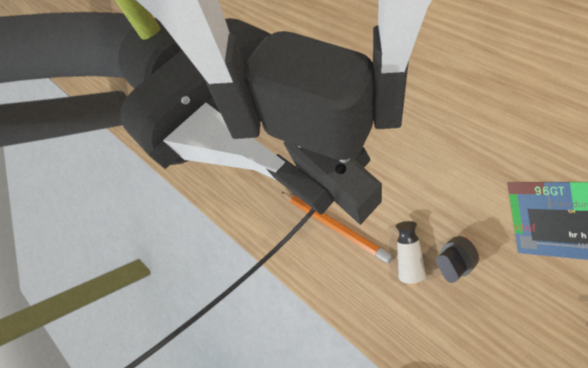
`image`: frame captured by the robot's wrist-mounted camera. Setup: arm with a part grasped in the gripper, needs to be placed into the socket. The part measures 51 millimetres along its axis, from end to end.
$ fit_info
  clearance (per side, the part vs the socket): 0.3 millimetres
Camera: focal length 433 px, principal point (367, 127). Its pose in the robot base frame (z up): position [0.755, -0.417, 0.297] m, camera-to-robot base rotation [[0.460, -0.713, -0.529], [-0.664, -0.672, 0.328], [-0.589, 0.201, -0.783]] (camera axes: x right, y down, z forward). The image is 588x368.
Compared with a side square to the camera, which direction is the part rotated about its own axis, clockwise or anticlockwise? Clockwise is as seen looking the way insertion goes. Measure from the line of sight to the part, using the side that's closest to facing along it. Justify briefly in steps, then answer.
Across its leading end, its midline runs from (297, 141) to (349, 160)
Square to the camera, that would run from (294, 155) to (351, 146)
So it's rolled about 33° clockwise
Answer: Clockwise
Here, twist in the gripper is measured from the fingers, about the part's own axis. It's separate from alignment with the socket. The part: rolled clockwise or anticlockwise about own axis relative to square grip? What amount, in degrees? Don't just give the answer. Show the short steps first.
Across its leading end, its midline runs from (297, 141) to (349, 160)
Square in the fingers, that would run from (293, 153) to (351, 149)
So it's rolled about 27° clockwise
Answer: Clockwise, 27°
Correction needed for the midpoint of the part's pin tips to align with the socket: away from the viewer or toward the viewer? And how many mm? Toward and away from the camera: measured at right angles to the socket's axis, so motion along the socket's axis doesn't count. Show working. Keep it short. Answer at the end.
Leading end at (322, 151), socket at (324, 154)
Gap along the axis ≈ 9.8 mm
Pushed straight in, it lands at (325, 159)
Its miss has a component of 4.9 px toward the viewer
Scale that way ≈ 2.19 px/mm
Offset = 4.9 / 2.19 = 2.2 mm
Answer: Away, 2.2 mm
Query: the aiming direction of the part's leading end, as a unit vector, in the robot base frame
[-0.84, -0.11, -0.53]
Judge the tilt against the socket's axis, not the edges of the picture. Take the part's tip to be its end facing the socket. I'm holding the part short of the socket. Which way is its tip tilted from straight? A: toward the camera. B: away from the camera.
A
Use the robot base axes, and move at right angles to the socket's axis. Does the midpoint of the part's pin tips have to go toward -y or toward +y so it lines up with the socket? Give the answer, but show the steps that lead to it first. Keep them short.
Move to the right ≈ 0.3 mm, along [0.60, -0.37, -0.71]
Move away from the viewer ≈ 2.2 mm, along [0.24, 0.93, -0.28]
y: 0.3 × -0.37 + 2.2 × 0.93 = 1.9 mm
Answer: +y
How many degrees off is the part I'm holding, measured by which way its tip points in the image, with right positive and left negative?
-5°
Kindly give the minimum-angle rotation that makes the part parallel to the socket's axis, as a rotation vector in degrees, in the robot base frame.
[4, -8, -5]
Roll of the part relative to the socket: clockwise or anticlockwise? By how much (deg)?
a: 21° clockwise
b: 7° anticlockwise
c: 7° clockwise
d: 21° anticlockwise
d
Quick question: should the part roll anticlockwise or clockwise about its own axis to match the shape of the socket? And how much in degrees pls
Clockwise, 21°
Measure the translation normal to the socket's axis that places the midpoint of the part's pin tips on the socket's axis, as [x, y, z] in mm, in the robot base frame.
[0.7, 2.0, -0.8]
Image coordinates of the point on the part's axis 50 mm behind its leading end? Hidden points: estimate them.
(308, 66)
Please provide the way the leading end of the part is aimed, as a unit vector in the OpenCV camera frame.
[0.00, 0.56, 0.83]
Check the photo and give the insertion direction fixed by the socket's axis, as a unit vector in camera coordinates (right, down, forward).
[0.03, 0.41, 0.91]
